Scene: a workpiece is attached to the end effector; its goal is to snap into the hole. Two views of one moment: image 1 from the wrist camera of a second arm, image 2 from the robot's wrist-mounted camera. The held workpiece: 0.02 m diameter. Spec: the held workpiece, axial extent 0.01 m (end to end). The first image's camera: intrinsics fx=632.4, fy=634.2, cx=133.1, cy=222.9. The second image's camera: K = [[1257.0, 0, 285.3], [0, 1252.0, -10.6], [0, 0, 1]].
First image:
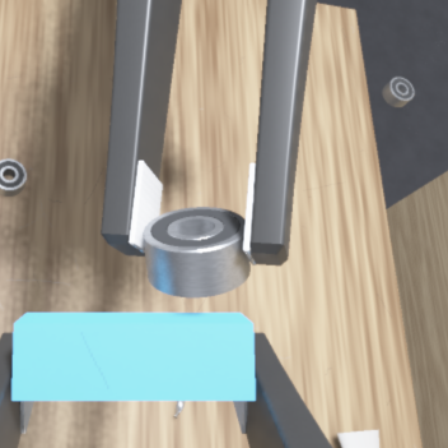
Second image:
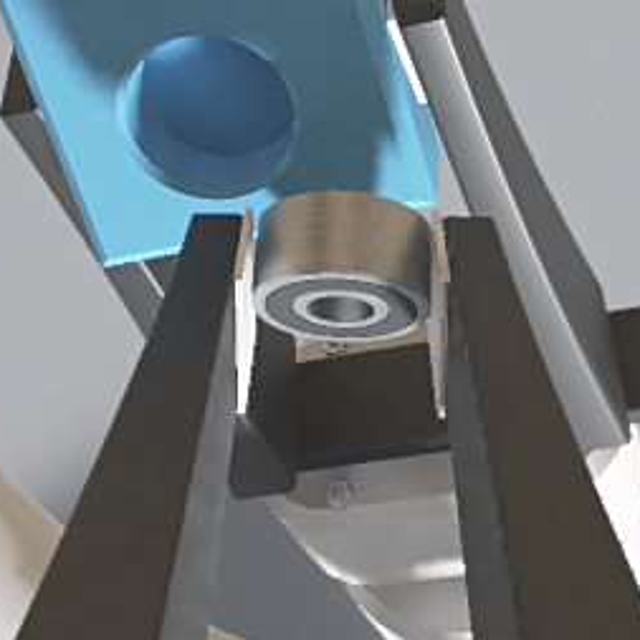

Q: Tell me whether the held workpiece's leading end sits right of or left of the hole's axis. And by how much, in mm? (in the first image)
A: 14.4 mm right

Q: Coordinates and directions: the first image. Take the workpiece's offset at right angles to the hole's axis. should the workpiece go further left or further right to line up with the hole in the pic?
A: further left

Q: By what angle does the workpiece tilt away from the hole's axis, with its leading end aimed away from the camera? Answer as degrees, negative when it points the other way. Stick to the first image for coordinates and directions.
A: 32.4

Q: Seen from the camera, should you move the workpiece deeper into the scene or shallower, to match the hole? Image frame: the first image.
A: Deeper

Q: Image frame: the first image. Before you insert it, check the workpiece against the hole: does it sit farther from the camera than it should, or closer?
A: Closer
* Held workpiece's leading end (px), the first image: (198, 271)
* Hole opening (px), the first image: (128, 313)
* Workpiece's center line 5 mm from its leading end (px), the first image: (196, 248)
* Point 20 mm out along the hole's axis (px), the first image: (128, 221)
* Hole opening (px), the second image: (207, 117)
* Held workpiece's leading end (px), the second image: (343, 230)
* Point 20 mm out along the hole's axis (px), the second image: (170, 203)
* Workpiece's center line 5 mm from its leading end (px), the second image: (342, 271)
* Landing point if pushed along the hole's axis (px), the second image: (350, 195)
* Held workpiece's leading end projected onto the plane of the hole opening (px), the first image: (199, 312)

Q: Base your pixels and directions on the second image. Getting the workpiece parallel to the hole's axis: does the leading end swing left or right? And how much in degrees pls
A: 10.5° right

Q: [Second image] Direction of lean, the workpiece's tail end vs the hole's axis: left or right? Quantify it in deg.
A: 10.5° right
